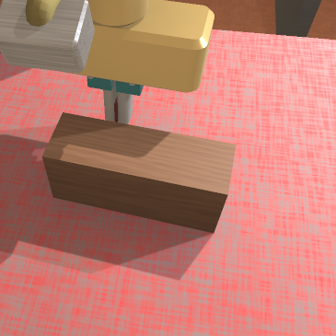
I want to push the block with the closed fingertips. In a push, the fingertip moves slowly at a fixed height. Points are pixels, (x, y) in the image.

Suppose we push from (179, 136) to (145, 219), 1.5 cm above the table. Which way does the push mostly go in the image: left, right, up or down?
down

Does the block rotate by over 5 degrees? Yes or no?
Yes
